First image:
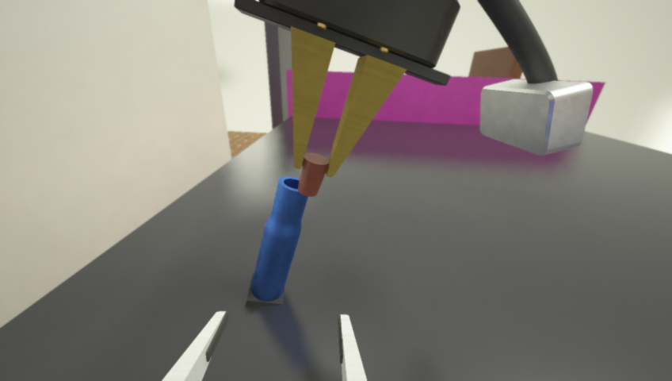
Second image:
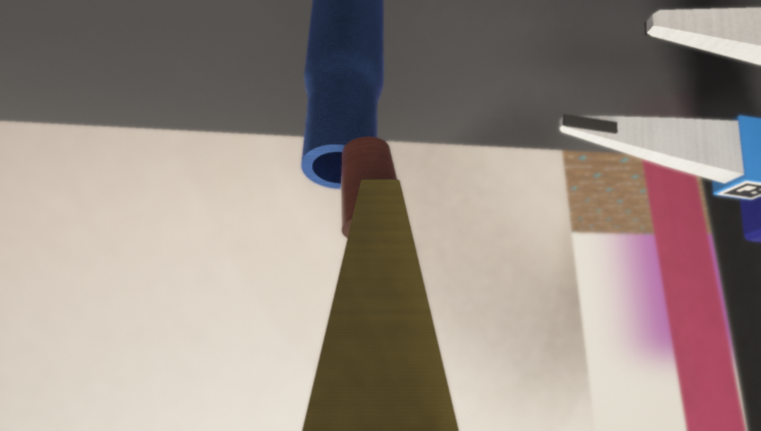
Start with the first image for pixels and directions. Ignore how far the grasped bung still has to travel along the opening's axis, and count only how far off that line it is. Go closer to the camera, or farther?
Farther.
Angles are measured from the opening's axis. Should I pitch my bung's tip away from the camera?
No.
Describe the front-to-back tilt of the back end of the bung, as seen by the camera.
Leaning toward the camera
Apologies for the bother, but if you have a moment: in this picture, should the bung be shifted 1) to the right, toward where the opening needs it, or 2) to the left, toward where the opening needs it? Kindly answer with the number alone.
2
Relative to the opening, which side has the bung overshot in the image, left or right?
Right
